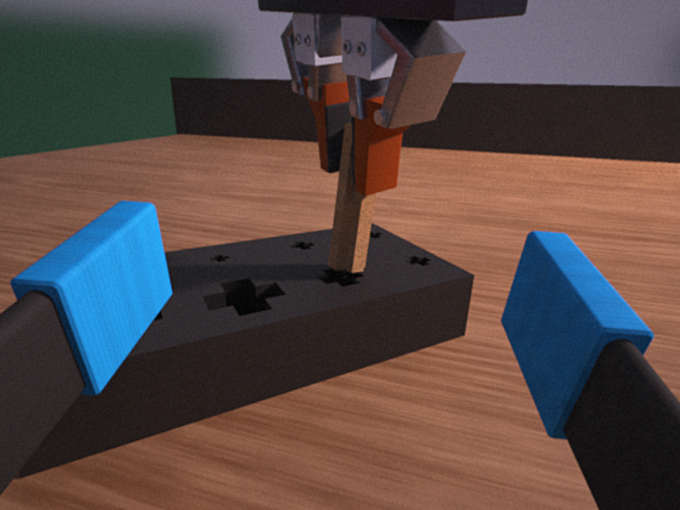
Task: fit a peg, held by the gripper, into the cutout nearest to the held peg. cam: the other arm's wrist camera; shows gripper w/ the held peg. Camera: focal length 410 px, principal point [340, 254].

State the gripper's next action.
Tilt the peg's upper end 5.5° left and 7.0° closer to the camera, pivoting on its tip. Turn it 6.3° clockwise, as seen from its upper end. Move the peg 2.4 mm left and 5.3 mm closer to the camera. Then guide it straight in.

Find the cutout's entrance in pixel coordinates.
[340, 276]

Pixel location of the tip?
[346, 268]

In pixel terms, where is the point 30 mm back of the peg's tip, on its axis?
[355, 201]

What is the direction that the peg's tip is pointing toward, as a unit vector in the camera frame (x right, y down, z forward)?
[-0.12, 0.96, 0.25]

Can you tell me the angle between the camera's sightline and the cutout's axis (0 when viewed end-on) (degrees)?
65.4°

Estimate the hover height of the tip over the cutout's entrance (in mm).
1.5 mm

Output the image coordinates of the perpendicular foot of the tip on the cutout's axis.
[340, 273]

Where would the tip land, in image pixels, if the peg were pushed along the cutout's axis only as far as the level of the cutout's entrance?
[346, 271]
